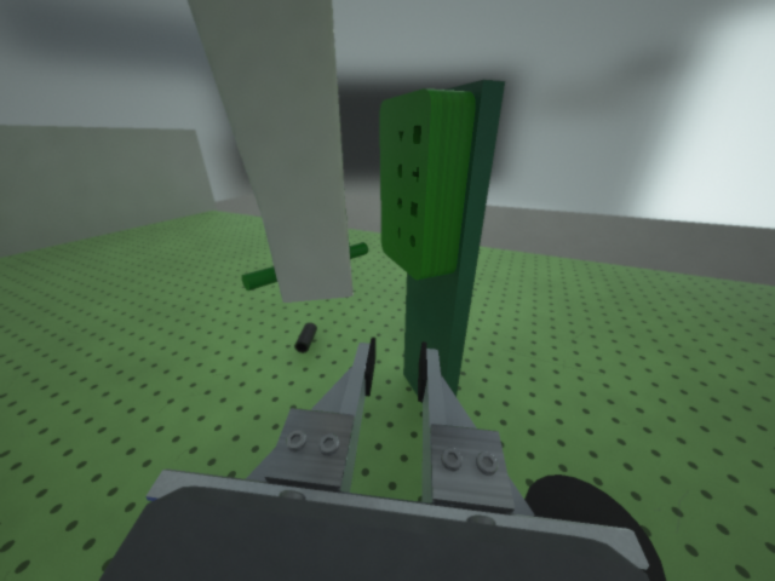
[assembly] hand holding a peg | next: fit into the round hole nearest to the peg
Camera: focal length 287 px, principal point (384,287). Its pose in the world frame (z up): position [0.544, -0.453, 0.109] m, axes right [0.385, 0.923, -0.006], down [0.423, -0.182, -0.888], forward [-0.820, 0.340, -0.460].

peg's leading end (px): (364,248)
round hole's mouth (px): (412,241)
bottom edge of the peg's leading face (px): (365,254)
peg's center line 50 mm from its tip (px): (246,282)
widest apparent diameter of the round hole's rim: 12 px
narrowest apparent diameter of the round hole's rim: 6 px
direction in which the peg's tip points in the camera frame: [0.69, -0.30, 0.66]
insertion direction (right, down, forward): [0.92, -0.18, 0.34]
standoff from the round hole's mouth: 24.2 mm
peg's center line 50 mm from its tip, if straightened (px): (235,267)
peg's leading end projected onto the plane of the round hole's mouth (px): (414,241)
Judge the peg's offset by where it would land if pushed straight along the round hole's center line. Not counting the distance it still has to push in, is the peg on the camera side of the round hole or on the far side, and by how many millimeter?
On the camera side, 1.8 mm.
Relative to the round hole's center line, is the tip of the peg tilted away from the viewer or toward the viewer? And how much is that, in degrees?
away, 23°
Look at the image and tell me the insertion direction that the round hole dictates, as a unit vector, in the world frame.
[0.00, 1.00, 0.00]
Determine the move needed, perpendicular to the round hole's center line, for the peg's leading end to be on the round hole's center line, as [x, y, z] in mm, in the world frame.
[-1.8, 0.0, -0.5]
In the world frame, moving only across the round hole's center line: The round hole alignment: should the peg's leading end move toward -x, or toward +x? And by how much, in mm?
-x, 1.8 mm
